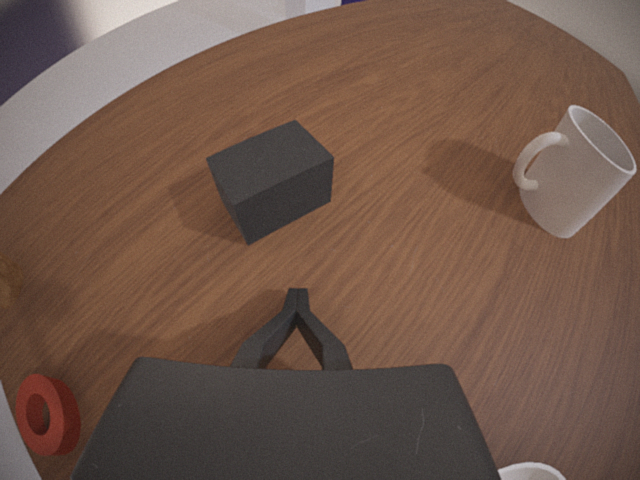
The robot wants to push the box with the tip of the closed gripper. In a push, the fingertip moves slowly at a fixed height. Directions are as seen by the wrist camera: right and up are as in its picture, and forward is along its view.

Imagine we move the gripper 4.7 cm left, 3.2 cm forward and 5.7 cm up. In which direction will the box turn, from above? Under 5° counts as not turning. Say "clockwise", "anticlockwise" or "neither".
clockwise

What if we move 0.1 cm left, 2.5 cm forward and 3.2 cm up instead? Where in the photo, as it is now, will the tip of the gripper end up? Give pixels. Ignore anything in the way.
[298, 244]
